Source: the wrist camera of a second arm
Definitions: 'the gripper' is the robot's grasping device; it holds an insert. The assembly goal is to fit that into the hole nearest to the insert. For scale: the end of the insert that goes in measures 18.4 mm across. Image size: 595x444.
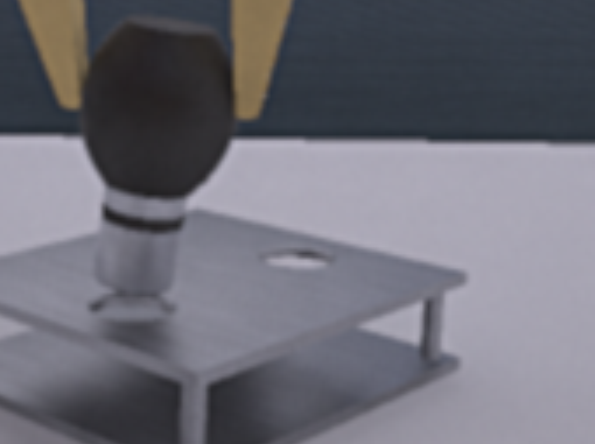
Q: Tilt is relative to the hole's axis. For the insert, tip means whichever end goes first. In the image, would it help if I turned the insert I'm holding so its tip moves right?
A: Yes
